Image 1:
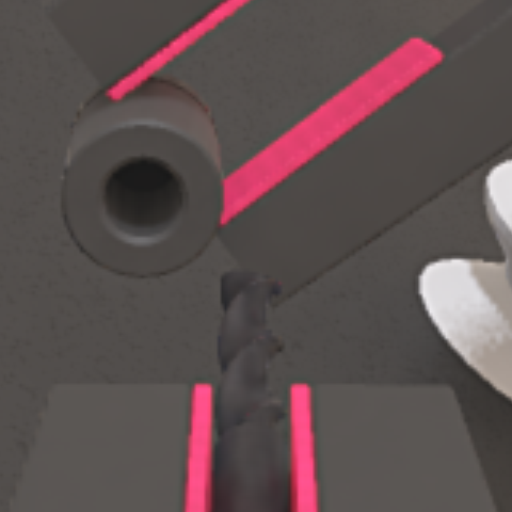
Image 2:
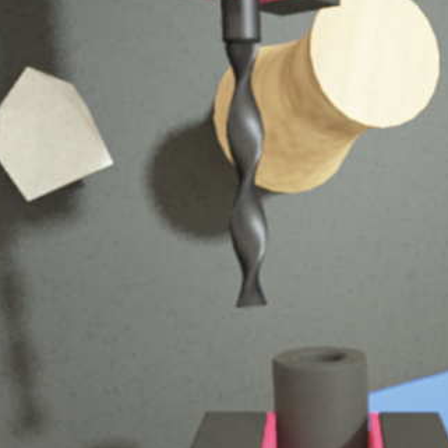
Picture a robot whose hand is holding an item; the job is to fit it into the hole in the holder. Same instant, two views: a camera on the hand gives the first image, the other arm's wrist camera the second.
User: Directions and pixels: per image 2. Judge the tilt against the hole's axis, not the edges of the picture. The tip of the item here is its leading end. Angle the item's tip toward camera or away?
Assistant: away

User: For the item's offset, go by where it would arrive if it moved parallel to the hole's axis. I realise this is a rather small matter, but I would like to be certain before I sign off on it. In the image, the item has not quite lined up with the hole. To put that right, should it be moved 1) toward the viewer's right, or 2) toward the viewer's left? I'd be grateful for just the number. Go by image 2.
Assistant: 1

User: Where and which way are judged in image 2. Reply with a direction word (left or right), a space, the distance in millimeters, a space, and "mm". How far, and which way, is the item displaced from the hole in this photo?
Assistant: left 9.9 mm

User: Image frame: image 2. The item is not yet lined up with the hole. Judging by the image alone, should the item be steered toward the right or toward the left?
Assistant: Toward the right

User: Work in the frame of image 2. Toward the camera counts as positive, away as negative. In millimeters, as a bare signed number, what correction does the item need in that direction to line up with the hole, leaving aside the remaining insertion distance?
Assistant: -4.0

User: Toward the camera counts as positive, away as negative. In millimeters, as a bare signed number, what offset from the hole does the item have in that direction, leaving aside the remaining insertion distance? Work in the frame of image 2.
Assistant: 4.0

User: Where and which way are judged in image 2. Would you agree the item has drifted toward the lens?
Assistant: Yes
